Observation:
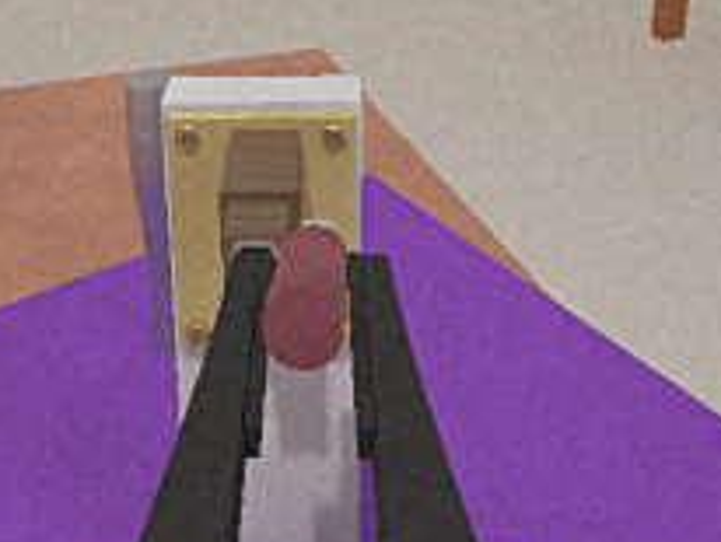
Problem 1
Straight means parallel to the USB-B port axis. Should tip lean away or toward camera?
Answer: toward
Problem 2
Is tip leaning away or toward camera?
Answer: away
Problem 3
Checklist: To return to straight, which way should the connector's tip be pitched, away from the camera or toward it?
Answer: The tip should be pitched 17° toward the camera.
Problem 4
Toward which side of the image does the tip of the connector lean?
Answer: Right
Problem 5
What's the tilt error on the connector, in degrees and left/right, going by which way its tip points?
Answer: 4° right
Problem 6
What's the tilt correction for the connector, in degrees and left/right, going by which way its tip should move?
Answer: 4° left
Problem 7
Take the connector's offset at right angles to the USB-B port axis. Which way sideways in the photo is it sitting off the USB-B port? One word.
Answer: right
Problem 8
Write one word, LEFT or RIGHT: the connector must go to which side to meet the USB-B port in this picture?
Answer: LEFT
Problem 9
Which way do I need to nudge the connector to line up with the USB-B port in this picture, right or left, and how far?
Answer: Left, 12.3 mm
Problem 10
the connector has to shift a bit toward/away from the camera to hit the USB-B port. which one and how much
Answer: away, 7.5 mm
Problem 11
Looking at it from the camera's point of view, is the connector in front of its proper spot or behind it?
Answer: front
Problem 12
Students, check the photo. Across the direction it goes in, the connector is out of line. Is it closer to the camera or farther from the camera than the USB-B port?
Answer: Closer
